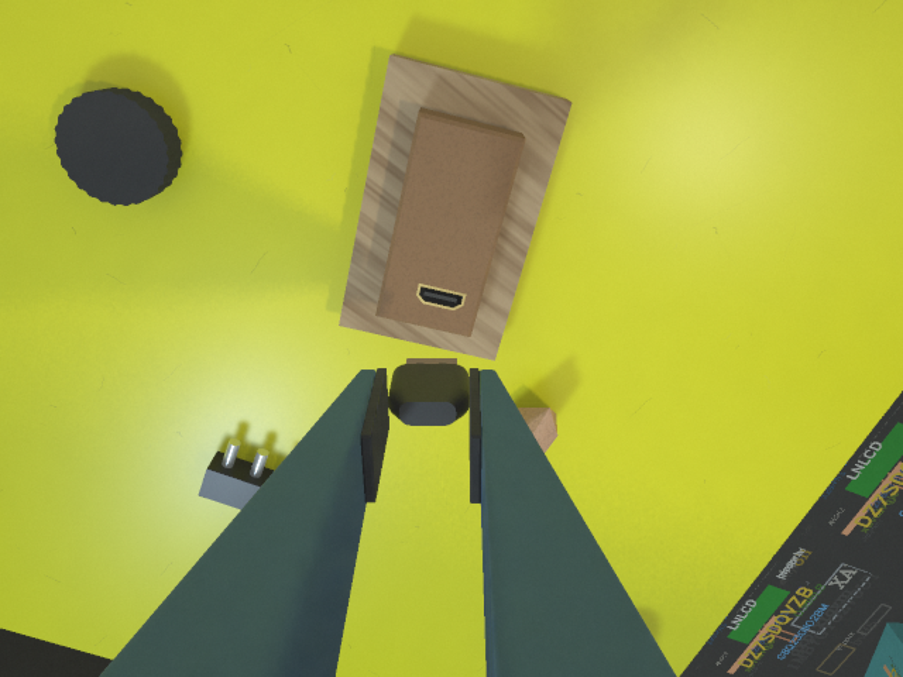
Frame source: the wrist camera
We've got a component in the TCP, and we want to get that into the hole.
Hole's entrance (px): (440, 297)
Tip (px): (432, 364)
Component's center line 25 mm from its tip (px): (428, 409)
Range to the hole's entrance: 22.8 cm
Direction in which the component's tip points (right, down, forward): [0.01, -0.40, 0.92]
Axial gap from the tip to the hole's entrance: 42 mm
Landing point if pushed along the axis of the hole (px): (437, 309)
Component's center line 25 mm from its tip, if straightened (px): (427, 410)
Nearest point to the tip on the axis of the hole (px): (435, 351)
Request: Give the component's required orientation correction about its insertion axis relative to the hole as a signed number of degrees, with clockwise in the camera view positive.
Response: 14°
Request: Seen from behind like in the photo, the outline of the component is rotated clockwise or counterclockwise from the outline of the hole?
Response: counterclockwise
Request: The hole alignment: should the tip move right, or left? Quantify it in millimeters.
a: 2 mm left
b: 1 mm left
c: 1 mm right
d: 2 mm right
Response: c
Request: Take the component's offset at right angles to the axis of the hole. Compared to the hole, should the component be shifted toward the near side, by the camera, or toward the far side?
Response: Toward the near side, 4 mm.
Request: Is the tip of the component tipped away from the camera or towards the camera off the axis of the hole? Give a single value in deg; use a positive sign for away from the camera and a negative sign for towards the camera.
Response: 1
